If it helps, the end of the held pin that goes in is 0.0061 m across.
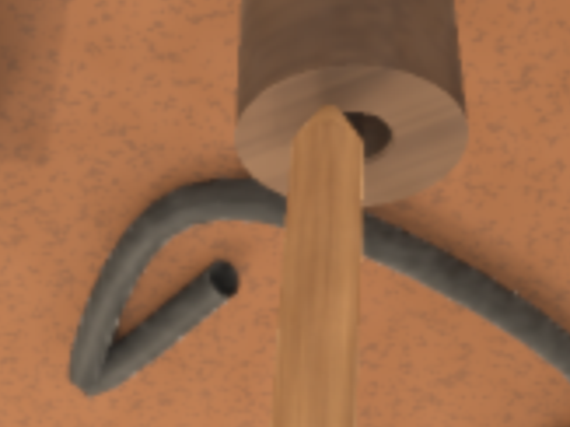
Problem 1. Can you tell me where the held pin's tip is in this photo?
(329, 110)

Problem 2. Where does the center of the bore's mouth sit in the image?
(351, 139)

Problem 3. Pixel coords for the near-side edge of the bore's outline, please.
(351, 114)

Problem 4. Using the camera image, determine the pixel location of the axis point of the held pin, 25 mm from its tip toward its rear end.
(314, 406)

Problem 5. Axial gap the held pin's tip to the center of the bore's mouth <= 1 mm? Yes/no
Yes

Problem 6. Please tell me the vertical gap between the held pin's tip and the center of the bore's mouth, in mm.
0.2 mm

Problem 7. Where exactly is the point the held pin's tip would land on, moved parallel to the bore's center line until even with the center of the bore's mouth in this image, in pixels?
(329, 108)

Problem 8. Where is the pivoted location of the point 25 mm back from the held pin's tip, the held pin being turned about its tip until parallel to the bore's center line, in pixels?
(335, 412)

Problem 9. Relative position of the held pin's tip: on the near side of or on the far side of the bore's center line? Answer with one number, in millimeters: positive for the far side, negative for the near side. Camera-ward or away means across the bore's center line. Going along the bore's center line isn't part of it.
-4.5

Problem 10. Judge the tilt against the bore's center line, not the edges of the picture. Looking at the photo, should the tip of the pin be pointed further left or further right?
It should be pointed further left.

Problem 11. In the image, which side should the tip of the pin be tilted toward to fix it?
Left

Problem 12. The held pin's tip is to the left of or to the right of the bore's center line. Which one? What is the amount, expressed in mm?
Left, 1.8 mm

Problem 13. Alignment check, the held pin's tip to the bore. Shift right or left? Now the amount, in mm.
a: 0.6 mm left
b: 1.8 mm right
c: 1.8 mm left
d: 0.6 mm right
b
